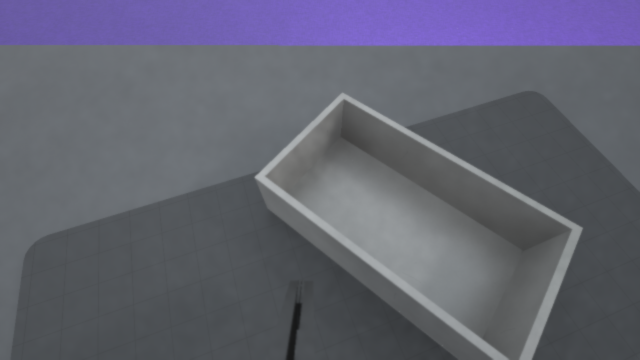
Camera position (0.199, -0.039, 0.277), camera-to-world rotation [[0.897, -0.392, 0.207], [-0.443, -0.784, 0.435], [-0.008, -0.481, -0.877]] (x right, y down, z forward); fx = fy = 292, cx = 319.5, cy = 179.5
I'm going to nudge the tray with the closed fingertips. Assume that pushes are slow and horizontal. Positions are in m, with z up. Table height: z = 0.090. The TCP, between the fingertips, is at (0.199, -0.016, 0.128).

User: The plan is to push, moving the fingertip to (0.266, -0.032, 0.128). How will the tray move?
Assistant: It slides, and turns counterclockwise by about 20° (seen from above).

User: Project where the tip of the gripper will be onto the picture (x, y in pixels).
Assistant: (435, 260)

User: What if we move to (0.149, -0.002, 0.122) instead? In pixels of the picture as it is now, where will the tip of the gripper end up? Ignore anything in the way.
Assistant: (196, 316)

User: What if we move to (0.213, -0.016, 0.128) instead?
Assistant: (328, 279)

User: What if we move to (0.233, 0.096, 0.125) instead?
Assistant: (278, 112)

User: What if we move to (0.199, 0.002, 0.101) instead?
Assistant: (292, 270)

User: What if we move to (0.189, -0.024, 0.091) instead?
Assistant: (294, 323)

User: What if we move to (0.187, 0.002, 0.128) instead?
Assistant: (263, 269)
